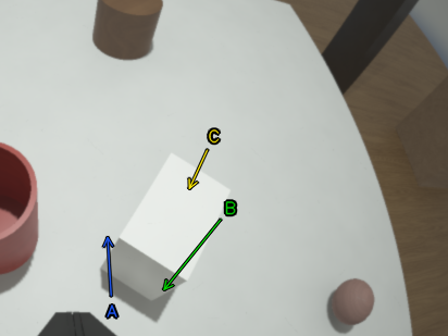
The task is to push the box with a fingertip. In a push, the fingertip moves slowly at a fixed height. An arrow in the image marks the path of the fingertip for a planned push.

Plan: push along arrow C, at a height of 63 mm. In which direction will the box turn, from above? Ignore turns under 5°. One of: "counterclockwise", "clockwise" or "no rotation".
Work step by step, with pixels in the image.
The push goes from (207, 149) to (189, 188).
In the image, it goes mostly down.
The center of mass is at (162, 232). Projected to the push's height, it's at (173, 219).
The push's line passes through the center of mass.
Pushing down, through the center of mass, slides it with almost no turn.
Answer: no rotation
